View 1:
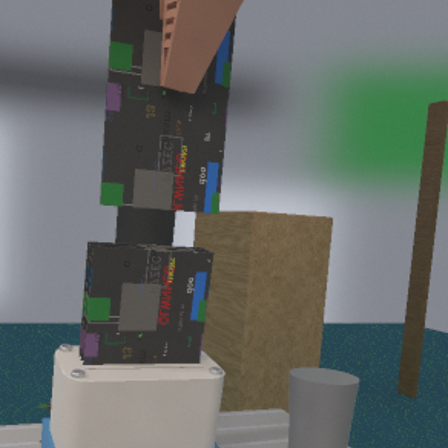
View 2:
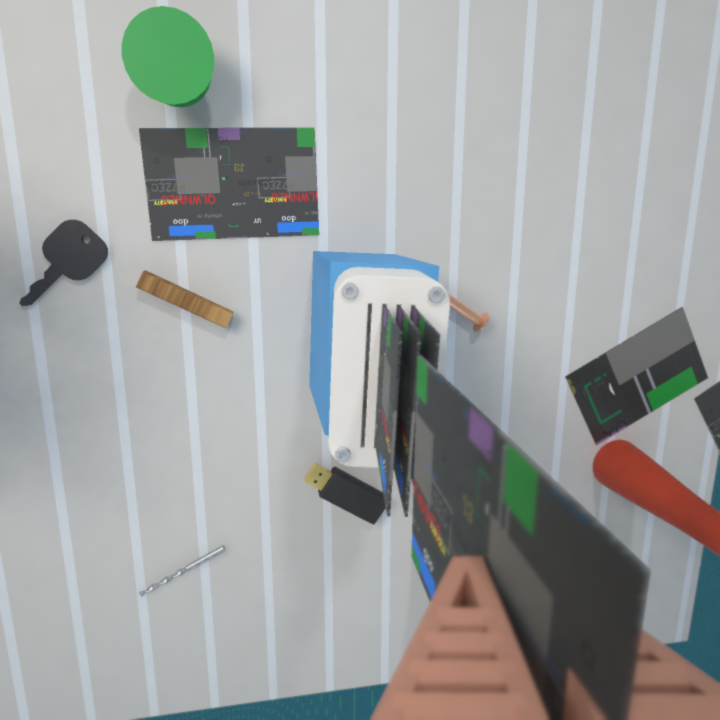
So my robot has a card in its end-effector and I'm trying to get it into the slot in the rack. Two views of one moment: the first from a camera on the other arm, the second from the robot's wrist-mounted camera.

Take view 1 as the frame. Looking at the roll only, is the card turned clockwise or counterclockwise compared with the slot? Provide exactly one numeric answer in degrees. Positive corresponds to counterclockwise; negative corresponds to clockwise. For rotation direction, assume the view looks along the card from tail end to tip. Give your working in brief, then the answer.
Across its tip, its midline runs from (103, 205) to (215, 213)
Matched to the slot, that would run from (102, 205) to (216, 213)
So it's rolled about 2° counterclockwise
=> +2

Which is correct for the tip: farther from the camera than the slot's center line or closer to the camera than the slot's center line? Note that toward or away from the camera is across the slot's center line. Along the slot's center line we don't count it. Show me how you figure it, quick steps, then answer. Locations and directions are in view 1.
View 1: tip at (161, 209), slot at (146, 367)
View 2: tip at (415, 460), slot at (366, 378)
Let g be the gap along the axis, d the offset away from view 1's camera, and s the offset to the right in view 1
s ≈ -0.9 mm
In view 1 it looks 67.0 mm out along the axis: 0.93 g + 0.36 d = 67.0
In view 2 it looks 8.2 mm across the axis (right is positive): 0.85 d - 0.53 s = 8.2
Solving: g = 68.5 mm, d = 9.1 mm
=> Farther

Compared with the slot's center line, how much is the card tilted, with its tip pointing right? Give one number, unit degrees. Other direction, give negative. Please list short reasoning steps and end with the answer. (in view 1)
Tip at (161, 209)
30 mm back along its center line: (166, 137)
If it were straight, that would be at (169, 137)
The difference has a component of 2.3 px left
At about 2.4 px/mm, that's 2.3 / 2.4 = 1.0 mm
Its tail end leans asin(1.0 / 30) = 2° that way, so its tip points right
=> +2

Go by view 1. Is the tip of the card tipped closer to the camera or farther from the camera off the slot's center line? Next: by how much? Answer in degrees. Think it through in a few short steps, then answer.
If it were straight, the card would be seen about 84° from end-on
It's seen about 90° from end-on
Its tail end leans 90 - 84 = 6° farther from the camera, so its tip points closer to the camera
=> Closer, 6°
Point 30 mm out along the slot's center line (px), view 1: (153, 301)
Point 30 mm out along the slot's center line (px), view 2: (371, 403)
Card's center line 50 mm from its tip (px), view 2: (488, 584)
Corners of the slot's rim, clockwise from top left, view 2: (368, 306), (372, 306), (364, 445), (360, 445)
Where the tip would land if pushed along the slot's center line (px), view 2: (390, 384)
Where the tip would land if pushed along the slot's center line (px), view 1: (145, 360)

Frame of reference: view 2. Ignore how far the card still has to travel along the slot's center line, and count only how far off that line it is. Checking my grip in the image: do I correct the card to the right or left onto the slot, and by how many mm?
Left, 7.9 mm

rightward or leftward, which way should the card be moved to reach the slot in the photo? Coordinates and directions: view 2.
leftward
